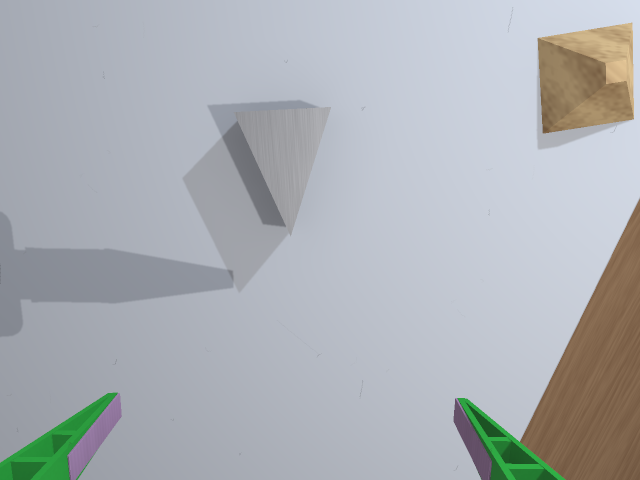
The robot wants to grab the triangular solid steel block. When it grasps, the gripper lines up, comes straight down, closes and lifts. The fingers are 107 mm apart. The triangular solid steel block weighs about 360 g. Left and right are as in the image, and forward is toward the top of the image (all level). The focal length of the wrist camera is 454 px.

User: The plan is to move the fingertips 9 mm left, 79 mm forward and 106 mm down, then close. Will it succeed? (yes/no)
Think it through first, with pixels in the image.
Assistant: Open fingertips: (178, 151) and (386, 155)
Their height above the table: 34 mm
Way in: clear.
Between the pads: nothing. They close 7 mm short of it.
Answer: no
